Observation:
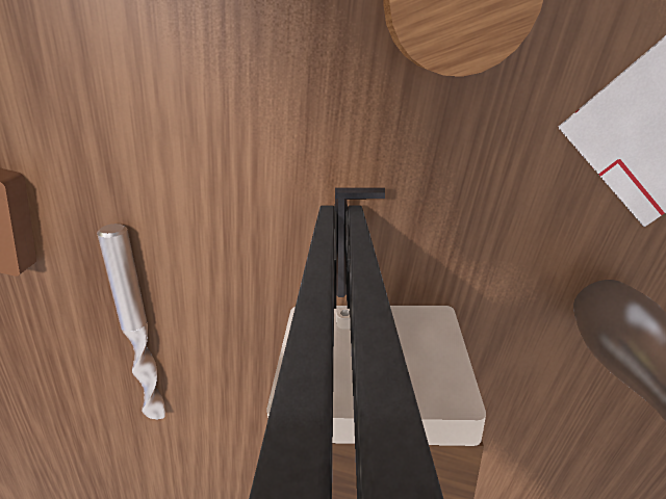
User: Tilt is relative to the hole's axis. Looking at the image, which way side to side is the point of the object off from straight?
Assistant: Left
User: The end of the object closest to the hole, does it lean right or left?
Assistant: It leans left.
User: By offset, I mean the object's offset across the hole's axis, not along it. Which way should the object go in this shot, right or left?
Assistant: It should go right.
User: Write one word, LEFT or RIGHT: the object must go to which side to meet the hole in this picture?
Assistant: RIGHT
